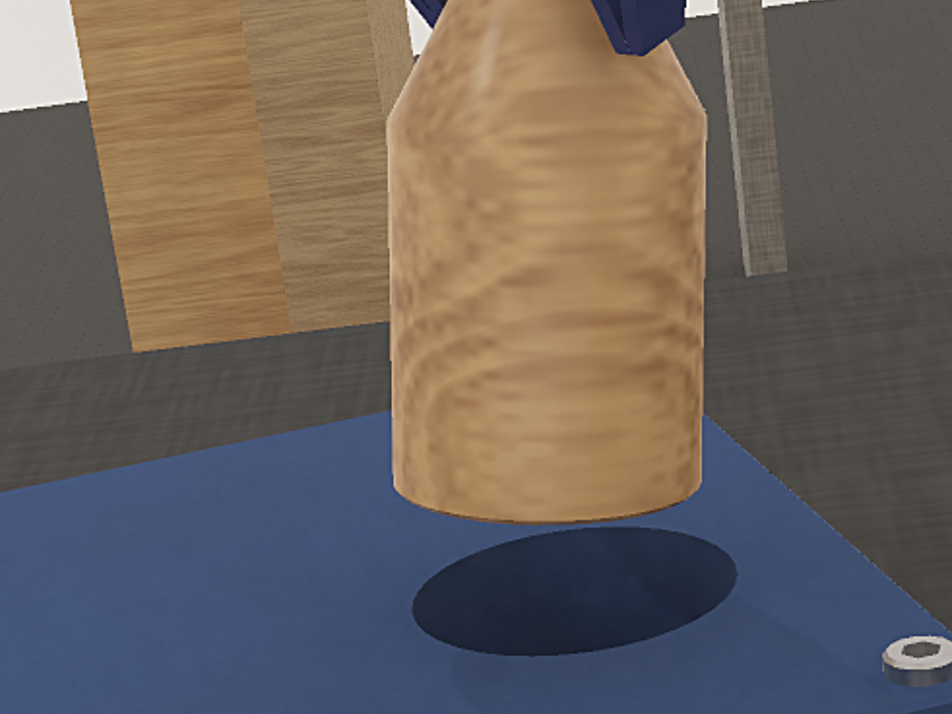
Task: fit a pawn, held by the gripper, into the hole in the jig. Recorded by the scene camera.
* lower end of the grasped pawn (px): [546, 485]
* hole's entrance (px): [573, 588]
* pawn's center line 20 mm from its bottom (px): [546, 264]
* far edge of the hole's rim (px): [565, 530]
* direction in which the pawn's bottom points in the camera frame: [0.03, 0.96, 0.29]
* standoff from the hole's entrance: 11.0 mm
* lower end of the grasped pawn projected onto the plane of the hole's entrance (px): [561, 598]
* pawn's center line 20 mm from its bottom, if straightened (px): [518, 271]
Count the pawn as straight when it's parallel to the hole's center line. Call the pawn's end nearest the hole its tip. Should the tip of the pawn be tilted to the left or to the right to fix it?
The tip should be tilted to the right.
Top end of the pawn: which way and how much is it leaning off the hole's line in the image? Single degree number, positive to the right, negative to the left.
7°
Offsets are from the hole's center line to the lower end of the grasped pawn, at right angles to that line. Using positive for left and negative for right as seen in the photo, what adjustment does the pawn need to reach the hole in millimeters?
-1.2 mm
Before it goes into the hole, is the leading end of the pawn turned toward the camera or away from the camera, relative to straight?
toward
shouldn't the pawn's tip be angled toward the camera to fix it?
no
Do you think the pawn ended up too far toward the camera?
Yes
